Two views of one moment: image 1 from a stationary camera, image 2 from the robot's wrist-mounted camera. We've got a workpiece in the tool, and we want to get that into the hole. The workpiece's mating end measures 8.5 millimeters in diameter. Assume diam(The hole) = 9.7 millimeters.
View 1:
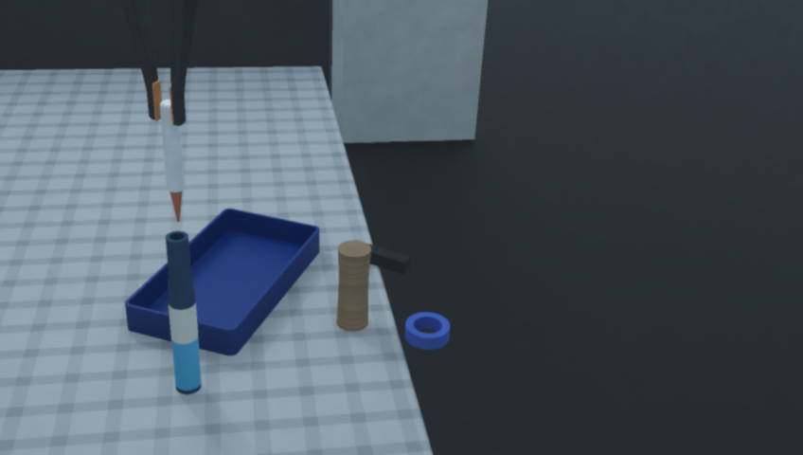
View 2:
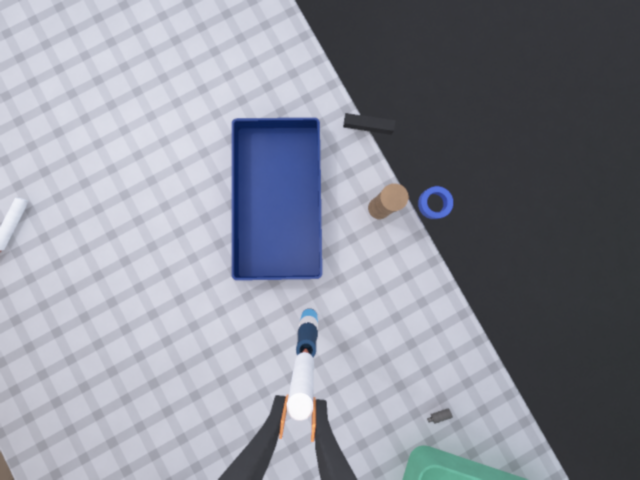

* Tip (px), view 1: [178, 221]
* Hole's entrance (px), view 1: [176, 236]
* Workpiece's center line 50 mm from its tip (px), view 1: [173, 151]
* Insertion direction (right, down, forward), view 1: [-0.05, 0.87, 0.49]
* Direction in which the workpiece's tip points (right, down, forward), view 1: [-0.05, 0.87, 0.49]
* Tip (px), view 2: [305, 350]
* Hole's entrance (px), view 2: [306, 350]
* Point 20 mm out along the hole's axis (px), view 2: [305, 359]
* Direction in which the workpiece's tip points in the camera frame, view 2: [-0.01, 0.06, 1.00]
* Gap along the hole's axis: 9.7 mm
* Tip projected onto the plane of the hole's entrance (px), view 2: [306, 346]
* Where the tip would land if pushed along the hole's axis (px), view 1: [179, 234]
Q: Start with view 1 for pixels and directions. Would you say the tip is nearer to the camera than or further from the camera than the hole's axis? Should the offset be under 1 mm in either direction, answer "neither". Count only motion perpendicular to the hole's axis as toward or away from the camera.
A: Further
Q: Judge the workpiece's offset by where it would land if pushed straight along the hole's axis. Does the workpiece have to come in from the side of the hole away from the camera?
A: Yes
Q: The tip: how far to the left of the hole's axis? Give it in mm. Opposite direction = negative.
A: -1.7
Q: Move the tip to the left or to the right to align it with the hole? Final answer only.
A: Left
